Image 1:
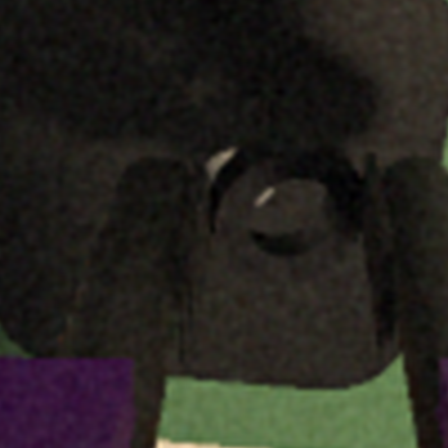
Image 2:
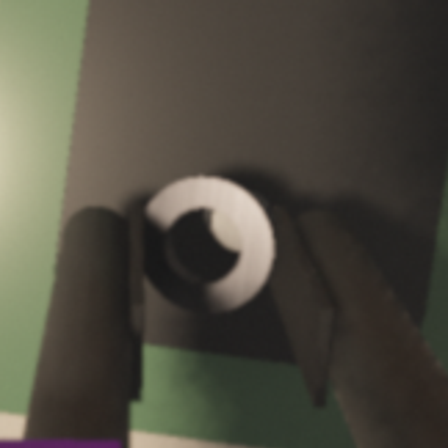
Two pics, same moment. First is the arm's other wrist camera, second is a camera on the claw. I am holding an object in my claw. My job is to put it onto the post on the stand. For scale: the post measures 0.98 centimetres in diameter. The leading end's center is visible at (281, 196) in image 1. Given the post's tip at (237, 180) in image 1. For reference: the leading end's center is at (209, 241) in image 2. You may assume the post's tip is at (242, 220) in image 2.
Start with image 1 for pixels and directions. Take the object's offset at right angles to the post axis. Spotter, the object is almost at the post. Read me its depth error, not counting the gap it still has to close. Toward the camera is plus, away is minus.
+2.8 mm

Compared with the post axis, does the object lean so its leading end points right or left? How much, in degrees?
Left, 16 deg

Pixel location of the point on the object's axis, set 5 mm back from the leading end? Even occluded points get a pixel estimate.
(292, 217)

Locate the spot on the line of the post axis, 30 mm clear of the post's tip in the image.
(230, 315)

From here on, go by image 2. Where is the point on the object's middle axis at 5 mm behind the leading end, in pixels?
(203, 245)

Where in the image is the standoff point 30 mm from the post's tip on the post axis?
(271, 243)

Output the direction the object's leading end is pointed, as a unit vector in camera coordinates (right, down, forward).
[0.30, -0.05, 0.95]

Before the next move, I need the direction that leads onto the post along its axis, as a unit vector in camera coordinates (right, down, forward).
[0.03, -0.05, 1.00]

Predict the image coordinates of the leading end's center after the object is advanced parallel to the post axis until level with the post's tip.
(205, 235)

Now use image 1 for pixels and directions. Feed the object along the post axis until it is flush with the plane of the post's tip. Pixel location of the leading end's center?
(281, 164)
